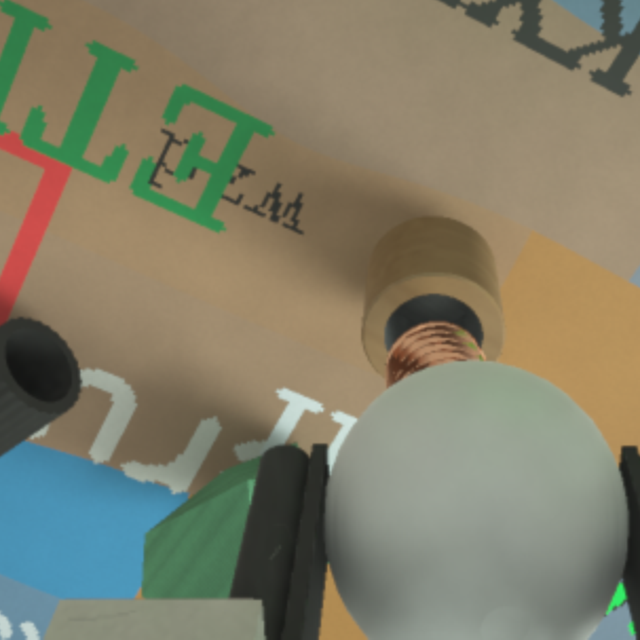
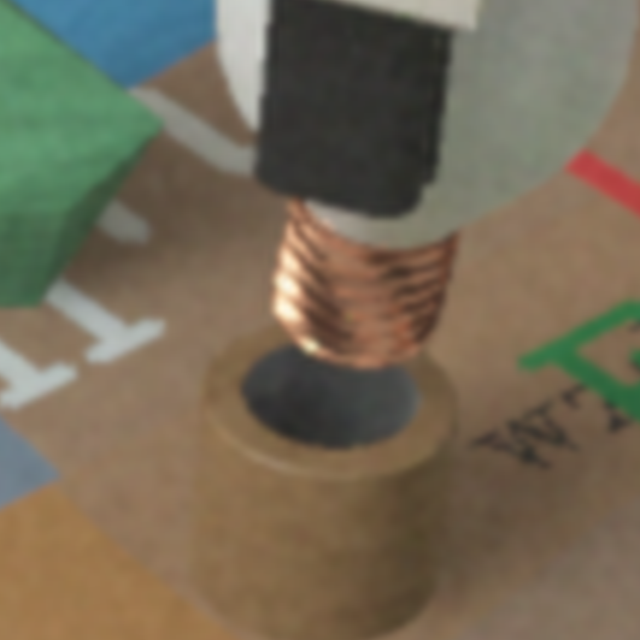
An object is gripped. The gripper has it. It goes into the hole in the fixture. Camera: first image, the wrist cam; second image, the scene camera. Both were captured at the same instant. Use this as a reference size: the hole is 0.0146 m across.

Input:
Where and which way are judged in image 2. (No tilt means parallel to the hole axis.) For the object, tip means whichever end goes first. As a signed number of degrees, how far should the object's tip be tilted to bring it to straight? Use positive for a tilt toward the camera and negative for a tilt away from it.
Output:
+8.5°
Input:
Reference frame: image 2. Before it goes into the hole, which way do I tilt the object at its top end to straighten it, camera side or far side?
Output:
Far side
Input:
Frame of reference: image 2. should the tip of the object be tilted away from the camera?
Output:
no
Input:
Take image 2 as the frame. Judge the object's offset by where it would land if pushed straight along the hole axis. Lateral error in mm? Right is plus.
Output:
1.3 mm
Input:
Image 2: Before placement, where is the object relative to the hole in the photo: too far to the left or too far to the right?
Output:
It's too far to the right.
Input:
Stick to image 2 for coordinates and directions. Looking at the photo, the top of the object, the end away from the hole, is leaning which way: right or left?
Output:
right
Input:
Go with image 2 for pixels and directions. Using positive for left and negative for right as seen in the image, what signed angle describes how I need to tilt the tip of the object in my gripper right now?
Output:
-5.3°
